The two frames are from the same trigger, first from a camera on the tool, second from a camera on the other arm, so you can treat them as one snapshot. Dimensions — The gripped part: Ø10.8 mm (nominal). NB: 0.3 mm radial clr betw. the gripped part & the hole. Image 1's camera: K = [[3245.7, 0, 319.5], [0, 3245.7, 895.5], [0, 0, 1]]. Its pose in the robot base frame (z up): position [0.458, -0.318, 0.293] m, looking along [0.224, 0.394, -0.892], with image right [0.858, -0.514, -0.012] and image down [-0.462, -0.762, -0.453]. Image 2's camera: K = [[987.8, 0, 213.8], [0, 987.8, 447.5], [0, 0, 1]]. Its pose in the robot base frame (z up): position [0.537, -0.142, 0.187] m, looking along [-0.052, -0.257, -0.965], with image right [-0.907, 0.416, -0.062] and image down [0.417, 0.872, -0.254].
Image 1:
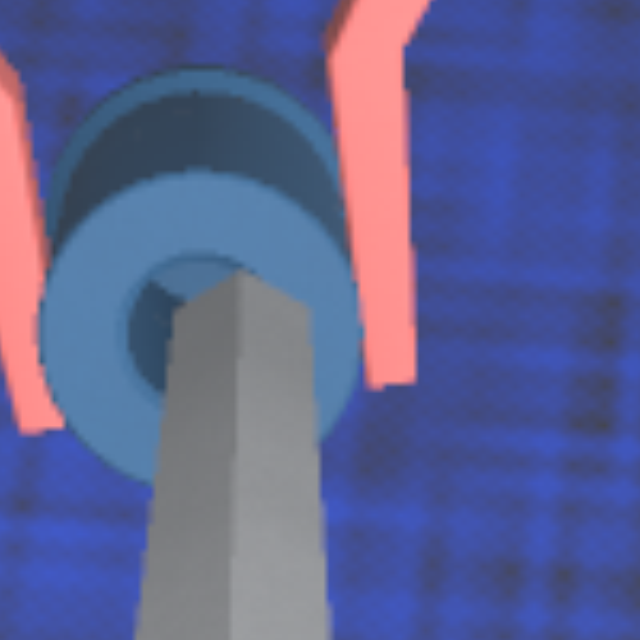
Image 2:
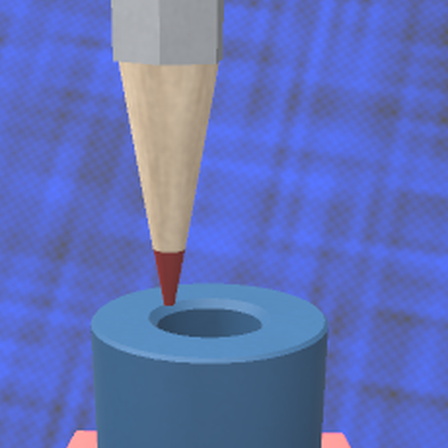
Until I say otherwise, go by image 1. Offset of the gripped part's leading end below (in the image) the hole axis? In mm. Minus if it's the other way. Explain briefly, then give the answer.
Leading end at [244, 279], hole at [200, 336]
Gap along the axis ≈ 2.8 mm
Pushed straight in, it lands at [244, 271]
Its miss has a component of 64.9 px toward the top of the picture
Scale that way ≈ 12.88 px/mm
Offset = 64.9 / 12.88 = 5.0 mm
Answer: -5.0

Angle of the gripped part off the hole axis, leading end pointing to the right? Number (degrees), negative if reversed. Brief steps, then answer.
Leading end at [244, 279]
50 mm back along its center line: [240, 442]
If it were straight, that would be at [251, 442]
The difference has a component of 11.3 px to the left
At about 16.16 px/mm, that's 11.3 / 16.16 = 0.7 mm
Its back end leans asin(0.7 / 50) = 1° that way, so its leading end points to the right
Answer: 1
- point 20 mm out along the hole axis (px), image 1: [199, 397]
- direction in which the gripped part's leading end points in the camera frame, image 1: [-0.02, -0.38, 0.93]
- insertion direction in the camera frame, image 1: [-0.03, -0.38, 0.93]
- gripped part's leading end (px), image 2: [169, 304]
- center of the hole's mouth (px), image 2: [209, 316]
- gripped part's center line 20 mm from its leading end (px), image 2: [169, 97]
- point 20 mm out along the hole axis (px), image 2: [210, 122]
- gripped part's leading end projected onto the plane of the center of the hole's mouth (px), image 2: [169, 330]

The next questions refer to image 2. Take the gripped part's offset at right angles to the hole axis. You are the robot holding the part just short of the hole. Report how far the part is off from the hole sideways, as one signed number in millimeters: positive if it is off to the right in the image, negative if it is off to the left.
-4.2 mm
